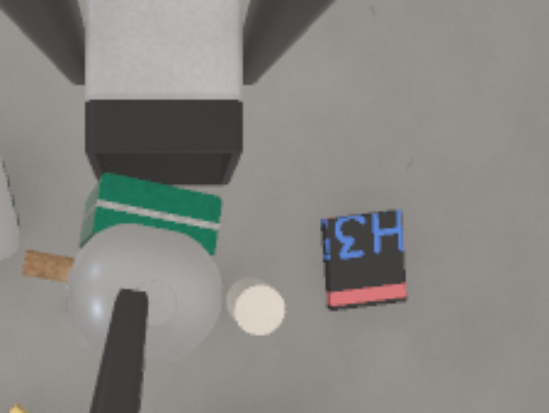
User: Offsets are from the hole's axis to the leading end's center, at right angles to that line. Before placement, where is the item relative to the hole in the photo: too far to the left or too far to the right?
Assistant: It's too far to the left.
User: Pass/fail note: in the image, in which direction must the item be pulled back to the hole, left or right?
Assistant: Right
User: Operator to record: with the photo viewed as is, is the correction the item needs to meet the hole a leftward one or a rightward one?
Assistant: Rightward
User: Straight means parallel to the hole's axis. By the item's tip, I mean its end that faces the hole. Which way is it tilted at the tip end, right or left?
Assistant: right
